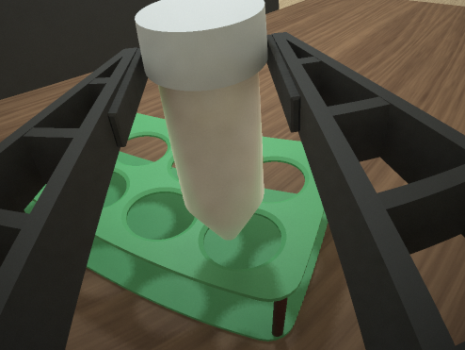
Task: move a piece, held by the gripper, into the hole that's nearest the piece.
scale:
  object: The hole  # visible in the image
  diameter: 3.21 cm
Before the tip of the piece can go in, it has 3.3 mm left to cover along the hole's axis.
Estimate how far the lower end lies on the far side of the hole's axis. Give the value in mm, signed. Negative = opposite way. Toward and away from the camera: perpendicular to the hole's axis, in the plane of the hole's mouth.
0.0

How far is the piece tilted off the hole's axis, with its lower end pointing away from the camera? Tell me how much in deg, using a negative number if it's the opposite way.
4

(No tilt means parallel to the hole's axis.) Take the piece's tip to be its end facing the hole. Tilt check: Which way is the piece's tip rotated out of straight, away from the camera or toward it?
The tip is rotated 4° away from the camera.

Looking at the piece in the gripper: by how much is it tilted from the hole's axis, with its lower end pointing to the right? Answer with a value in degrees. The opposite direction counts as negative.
1

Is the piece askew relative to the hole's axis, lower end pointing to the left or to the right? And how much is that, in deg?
right, 1°

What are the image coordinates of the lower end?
[229, 233]

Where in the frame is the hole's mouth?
[242, 237]

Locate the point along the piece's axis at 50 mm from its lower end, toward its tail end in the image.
[216, 143]

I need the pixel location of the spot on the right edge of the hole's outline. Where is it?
[281, 231]

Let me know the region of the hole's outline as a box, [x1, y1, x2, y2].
[203, 210, 281, 267]

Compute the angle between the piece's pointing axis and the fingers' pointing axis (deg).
90°

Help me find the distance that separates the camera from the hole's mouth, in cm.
15.2 cm

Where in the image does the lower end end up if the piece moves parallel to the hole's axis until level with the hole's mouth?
[229, 238]

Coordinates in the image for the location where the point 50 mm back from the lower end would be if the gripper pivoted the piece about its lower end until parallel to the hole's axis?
[218, 137]

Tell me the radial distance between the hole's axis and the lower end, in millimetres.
5.2 mm
